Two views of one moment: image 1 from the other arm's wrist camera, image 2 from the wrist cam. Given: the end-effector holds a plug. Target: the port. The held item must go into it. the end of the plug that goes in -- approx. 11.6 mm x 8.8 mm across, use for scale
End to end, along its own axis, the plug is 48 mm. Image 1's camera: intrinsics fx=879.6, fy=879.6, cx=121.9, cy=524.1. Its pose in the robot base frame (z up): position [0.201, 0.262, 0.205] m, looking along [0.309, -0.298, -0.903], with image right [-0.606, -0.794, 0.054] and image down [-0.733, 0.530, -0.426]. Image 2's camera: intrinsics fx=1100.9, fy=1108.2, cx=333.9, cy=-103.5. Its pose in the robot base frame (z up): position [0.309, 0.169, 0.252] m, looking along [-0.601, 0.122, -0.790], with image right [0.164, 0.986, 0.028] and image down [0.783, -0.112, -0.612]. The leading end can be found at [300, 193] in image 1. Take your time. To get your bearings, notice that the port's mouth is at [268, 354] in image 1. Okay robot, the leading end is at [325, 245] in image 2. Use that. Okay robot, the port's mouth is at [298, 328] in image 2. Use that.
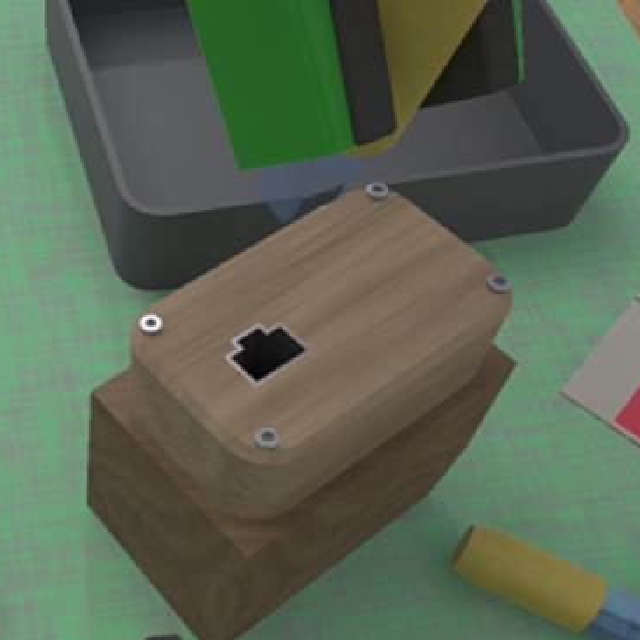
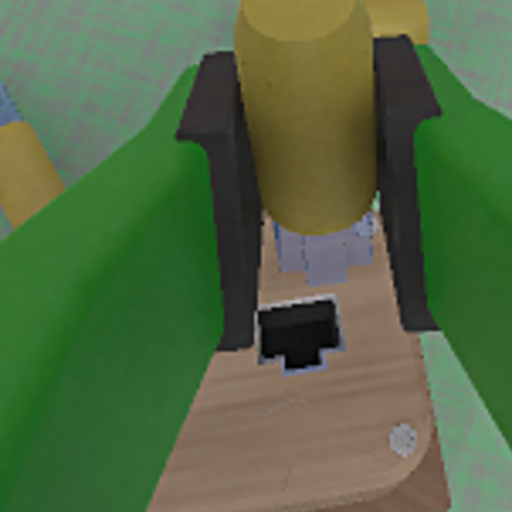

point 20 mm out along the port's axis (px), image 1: [286, 272]
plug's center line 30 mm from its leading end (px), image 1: [402, 7]
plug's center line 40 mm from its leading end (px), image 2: [304, 47]
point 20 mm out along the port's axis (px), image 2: [300, 297]
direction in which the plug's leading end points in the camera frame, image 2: [0.05, 0.72, 0.69]
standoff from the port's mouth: 38 mm
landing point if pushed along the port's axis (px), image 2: [316, 313]
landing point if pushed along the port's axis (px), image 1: [262, 368]
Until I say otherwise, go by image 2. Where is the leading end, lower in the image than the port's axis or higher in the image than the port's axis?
higher
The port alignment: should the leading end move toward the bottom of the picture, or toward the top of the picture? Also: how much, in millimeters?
down, 2 mm
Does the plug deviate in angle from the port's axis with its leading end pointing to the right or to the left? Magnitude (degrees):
right, 5 deg
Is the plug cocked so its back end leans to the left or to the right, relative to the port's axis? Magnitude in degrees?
left, 5 deg
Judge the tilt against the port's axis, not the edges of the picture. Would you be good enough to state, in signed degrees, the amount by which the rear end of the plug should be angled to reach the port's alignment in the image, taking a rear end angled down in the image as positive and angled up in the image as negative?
+13°
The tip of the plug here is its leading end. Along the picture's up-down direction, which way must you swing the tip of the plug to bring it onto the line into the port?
Upward
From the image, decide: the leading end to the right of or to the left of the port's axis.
right
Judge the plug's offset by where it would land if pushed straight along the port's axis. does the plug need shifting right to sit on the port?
no
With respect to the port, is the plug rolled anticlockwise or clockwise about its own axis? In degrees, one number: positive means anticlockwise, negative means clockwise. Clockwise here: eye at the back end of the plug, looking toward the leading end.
-5
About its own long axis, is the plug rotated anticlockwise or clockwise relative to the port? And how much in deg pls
clockwise, 5 deg
